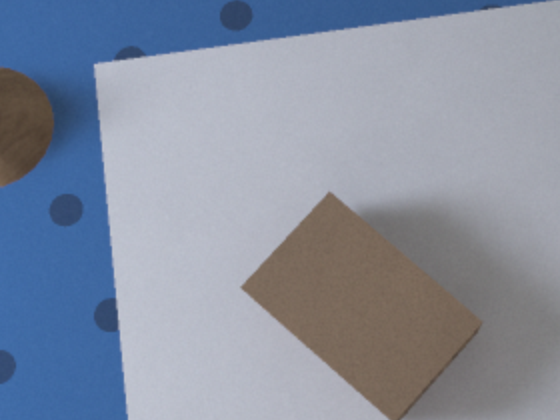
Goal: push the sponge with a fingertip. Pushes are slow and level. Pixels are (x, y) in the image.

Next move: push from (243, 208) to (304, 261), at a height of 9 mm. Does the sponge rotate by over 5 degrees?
No.
